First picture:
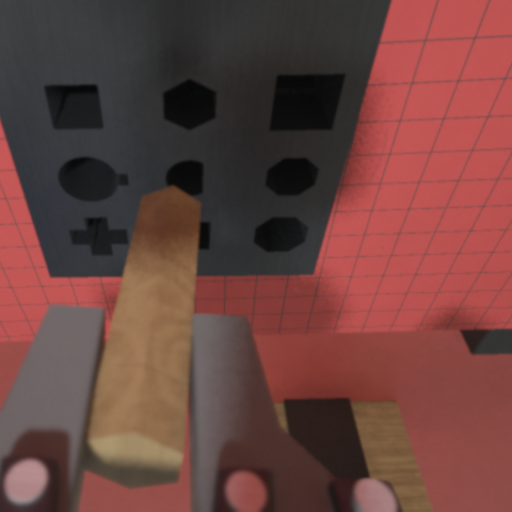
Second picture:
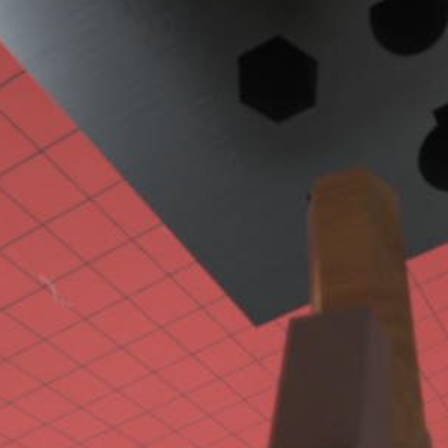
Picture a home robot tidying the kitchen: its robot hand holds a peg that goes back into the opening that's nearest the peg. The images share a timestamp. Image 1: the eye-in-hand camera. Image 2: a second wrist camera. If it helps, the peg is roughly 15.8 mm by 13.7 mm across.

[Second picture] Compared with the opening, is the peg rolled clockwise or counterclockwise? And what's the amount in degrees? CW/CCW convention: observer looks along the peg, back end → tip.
Clockwise, 6°

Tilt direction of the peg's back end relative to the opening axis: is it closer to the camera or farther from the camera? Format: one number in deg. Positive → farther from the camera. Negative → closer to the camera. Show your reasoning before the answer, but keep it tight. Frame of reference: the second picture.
Tip at [351, 203]
10 mm back along its center line: [355, 249]
If it were straight, that would be at [362, 242]
The difference has a component of 5.8 px farther from the camera
At about 4.95 px/mm, that's 5.8 / 4.95 = 1.2 mm
Its back end leans asin(1.2 / 10) = 7° that way, so its tip points closer to the camera
Final answer: 7

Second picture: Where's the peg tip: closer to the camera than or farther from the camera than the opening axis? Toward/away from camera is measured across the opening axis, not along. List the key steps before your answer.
The second picture: tip at [351, 203], opening at [278, 81]
The first picture: tip at [170, 212], opening at [189, 105]
Let g be the gap along the axis, d the offset away from the second picture's camera, and s the offset to the right in the second picture
s ≈ 7.9 mm
In the second picture it looks 19.3 mm out along the axis: 0.47 g + 0.88 d - 0.05 s = 19.3
In the first picture it looks 24.8 mm out along the axis: 0.55 g - 0.25 d + 0.8 s = 24.8
Solving: g = 35.2 mm, d = 3.6 mm
Final answer: Farther
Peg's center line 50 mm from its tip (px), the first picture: [140, 409]
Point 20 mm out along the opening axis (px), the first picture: [191, 150]
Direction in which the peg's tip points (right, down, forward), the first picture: [0.09, -0.57, 0.82]
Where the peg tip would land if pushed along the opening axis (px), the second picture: [322, 90]
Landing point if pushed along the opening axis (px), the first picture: [171, 125]
